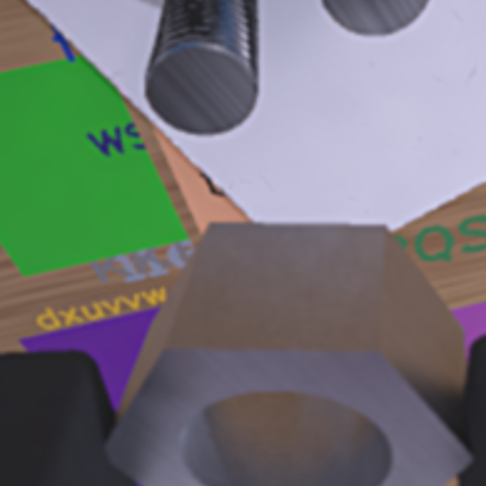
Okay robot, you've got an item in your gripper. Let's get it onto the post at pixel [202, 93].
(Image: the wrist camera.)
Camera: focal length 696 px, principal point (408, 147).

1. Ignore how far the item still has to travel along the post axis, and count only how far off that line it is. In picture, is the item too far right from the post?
Yes
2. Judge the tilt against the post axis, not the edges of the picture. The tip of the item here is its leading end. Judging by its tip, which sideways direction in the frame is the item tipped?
Right
